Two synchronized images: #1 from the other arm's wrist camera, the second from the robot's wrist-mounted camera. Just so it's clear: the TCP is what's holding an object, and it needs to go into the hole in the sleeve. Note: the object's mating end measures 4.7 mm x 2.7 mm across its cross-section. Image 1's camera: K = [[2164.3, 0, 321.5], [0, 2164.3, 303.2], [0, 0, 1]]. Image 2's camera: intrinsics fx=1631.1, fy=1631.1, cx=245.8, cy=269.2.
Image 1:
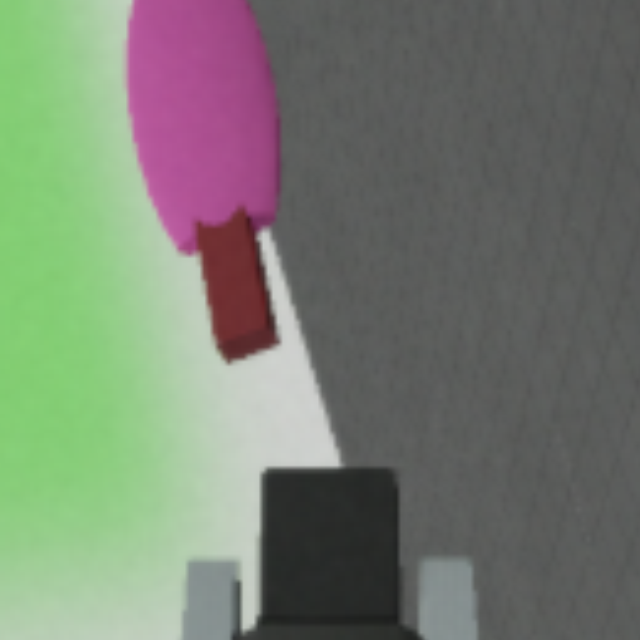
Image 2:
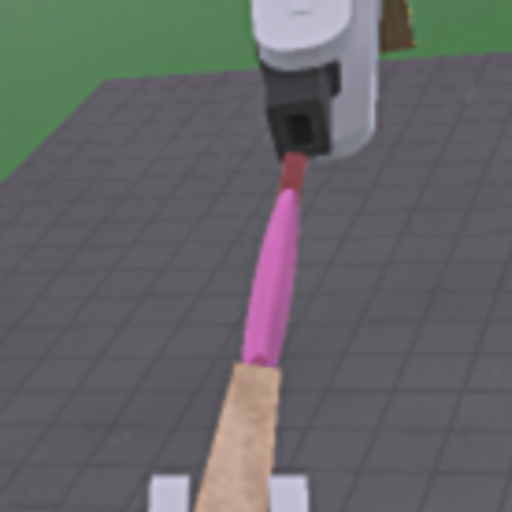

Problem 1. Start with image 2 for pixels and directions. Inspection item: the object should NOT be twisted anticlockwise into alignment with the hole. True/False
False
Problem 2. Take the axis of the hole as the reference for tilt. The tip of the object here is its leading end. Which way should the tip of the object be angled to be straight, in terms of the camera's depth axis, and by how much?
Toward the camera, 9°
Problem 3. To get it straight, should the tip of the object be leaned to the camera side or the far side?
Lean it 9° to the camera side.
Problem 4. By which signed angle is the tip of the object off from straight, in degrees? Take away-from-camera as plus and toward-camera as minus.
+9°
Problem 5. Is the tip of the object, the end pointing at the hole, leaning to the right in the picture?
Yes
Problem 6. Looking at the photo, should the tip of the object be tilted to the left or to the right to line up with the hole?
To the left.
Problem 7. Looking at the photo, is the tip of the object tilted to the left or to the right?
To the right.
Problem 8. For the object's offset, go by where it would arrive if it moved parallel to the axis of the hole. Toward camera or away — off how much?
6 mm toward the camera.
